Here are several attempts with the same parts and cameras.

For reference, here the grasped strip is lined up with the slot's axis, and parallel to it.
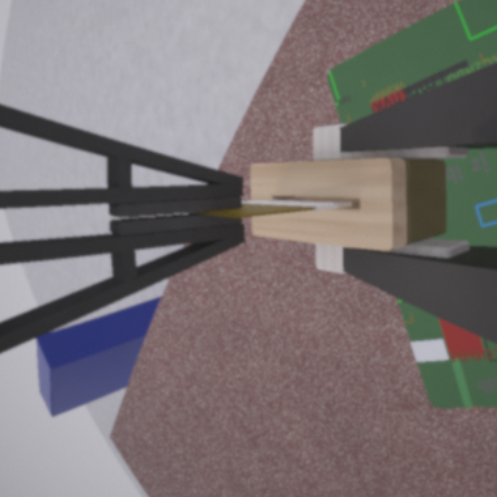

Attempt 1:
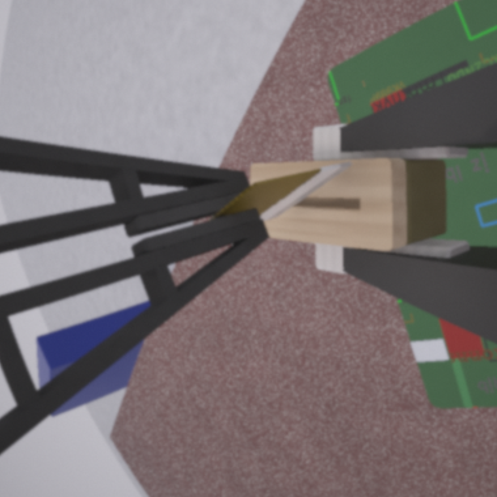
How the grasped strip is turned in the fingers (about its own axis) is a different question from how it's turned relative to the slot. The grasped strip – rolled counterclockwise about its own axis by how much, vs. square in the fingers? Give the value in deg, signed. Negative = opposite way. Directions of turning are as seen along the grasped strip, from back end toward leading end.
+8

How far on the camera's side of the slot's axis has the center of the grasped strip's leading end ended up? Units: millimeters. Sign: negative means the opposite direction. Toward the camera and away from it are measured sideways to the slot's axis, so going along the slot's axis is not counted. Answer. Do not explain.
+1

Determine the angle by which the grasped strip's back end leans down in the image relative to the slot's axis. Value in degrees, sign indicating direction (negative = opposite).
+7

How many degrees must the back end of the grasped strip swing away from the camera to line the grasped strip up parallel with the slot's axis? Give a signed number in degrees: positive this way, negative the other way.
+6

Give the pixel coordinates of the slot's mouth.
(311,202)

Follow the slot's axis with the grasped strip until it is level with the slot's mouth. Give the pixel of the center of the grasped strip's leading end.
(315,191)

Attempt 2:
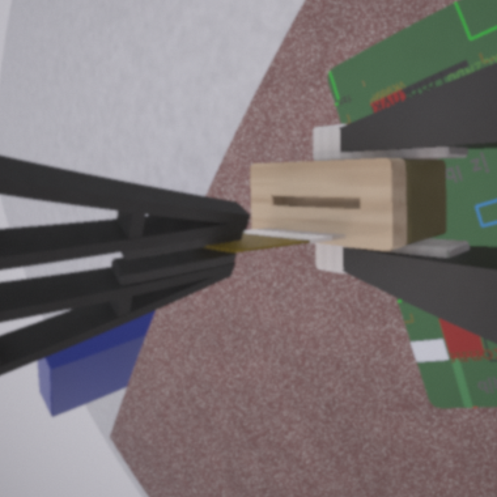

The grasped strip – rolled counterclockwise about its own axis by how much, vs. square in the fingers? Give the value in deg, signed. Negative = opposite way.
+31

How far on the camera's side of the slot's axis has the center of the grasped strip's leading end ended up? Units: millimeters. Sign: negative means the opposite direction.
-3

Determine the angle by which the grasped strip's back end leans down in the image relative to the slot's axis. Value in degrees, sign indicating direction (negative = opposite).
-2

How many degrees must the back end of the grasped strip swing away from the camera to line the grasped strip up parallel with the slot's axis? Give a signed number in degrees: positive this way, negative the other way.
0

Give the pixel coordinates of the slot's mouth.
(311,202)

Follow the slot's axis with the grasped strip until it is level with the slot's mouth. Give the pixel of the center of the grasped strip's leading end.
(303,232)

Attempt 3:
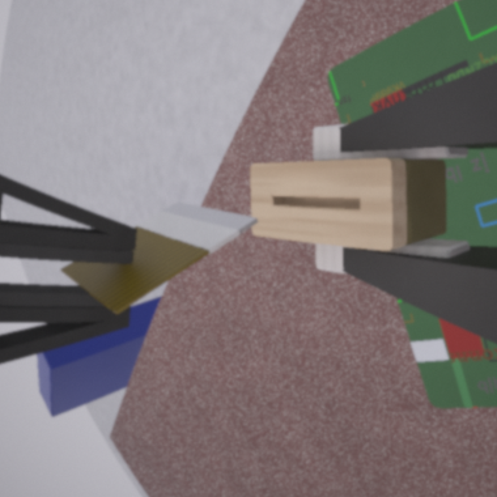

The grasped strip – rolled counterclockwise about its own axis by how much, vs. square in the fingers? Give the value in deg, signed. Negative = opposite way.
+1

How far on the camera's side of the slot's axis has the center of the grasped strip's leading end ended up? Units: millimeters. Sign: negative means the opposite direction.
-2

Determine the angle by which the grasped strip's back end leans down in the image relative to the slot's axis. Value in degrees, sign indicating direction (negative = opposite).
+22

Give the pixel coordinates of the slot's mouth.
(311,202)

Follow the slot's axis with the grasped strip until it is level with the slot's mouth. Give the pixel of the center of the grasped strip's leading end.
(304,203)

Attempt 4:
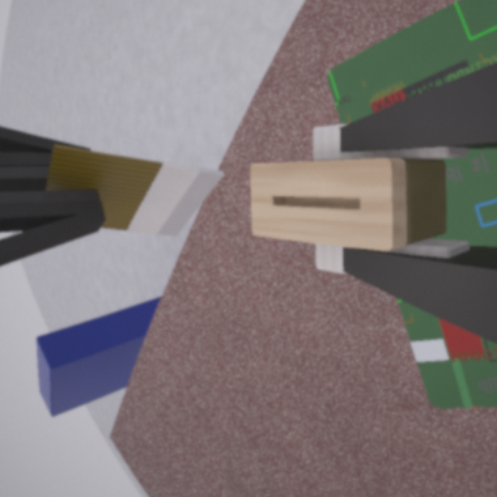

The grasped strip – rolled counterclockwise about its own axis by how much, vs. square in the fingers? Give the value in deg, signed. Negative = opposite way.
+1

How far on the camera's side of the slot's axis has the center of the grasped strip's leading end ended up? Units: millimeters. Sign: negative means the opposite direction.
-5

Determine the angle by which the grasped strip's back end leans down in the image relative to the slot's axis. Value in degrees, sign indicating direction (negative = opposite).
-10

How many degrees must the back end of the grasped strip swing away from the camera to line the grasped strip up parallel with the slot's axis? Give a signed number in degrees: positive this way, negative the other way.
-11

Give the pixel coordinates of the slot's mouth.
(311,202)

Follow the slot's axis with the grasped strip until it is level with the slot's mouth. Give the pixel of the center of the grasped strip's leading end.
(295,199)

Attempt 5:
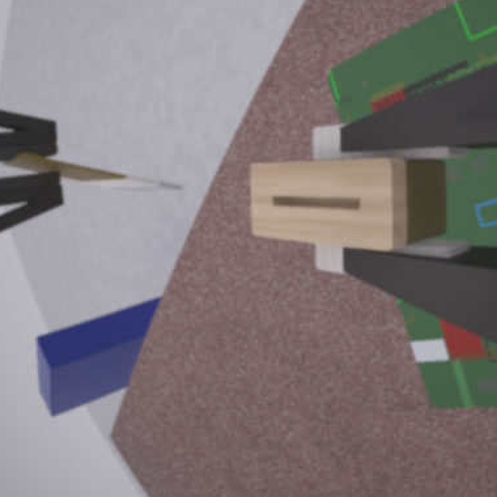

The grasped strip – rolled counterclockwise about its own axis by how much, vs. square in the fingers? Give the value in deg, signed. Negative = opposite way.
0

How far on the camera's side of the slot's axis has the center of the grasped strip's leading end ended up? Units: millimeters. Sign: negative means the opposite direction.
-13

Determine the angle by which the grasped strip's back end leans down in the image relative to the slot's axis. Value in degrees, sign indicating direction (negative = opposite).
-11

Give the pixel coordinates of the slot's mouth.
(311,202)

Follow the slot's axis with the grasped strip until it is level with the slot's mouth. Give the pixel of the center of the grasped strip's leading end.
(269,183)

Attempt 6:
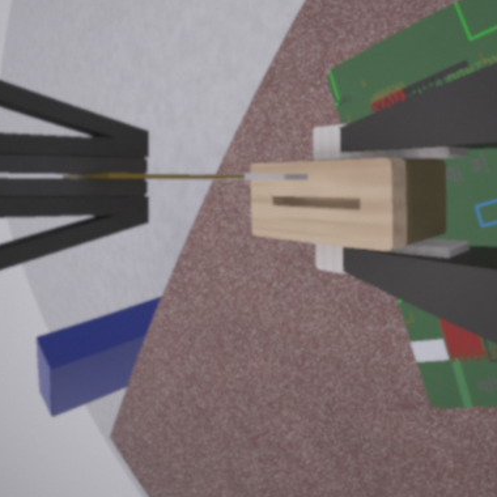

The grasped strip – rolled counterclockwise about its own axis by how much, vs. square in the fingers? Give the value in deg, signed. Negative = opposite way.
0

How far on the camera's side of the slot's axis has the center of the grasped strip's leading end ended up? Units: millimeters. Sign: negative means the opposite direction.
+11

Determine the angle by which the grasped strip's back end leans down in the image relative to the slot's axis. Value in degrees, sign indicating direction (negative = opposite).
-2

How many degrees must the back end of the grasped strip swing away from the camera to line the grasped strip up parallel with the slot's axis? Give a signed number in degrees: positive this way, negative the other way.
-4

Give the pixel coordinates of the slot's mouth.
(311,202)

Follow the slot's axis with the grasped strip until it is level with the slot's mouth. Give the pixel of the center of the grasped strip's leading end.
(354,174)

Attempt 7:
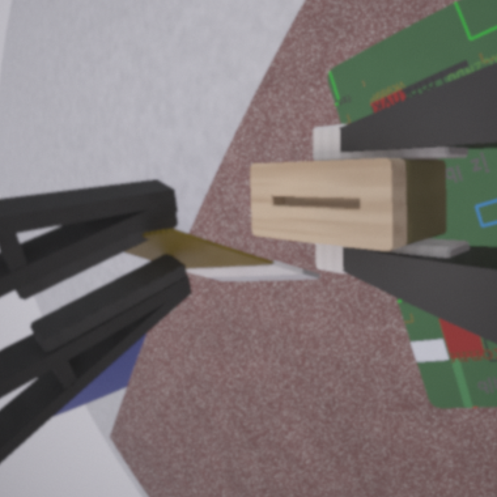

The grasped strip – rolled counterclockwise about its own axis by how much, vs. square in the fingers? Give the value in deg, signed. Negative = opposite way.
+32

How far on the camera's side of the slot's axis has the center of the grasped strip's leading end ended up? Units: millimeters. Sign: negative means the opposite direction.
+4

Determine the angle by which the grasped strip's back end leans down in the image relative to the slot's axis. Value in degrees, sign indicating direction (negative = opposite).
-21

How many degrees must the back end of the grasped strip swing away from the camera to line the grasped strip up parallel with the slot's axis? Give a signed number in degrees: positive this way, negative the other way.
+5

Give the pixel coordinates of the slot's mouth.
(311,202)

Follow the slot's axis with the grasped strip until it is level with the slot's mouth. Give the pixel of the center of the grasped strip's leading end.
(338,260)
